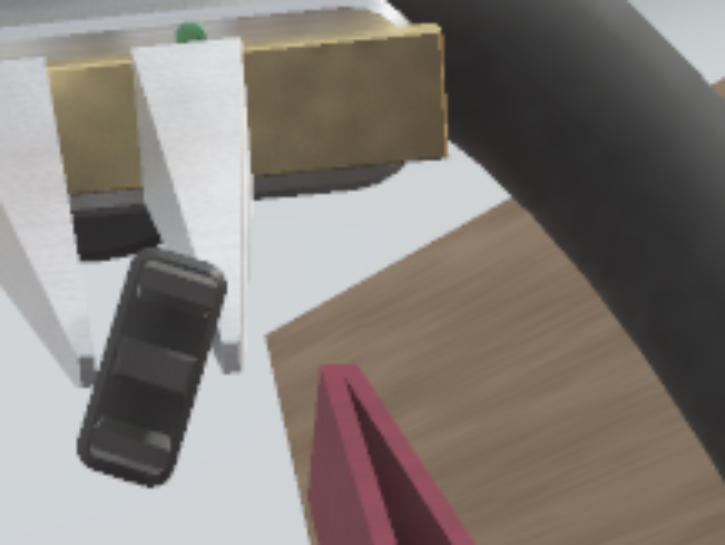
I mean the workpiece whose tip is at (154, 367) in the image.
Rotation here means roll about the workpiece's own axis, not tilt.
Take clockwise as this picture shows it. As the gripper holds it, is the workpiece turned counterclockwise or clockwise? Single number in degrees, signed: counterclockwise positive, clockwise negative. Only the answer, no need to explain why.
-23

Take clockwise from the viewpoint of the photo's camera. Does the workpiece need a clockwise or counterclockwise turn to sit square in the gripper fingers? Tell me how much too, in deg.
counterclockwise, 23 degrees

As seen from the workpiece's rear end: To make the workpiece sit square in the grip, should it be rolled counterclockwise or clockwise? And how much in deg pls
clockwise, 23 degrees
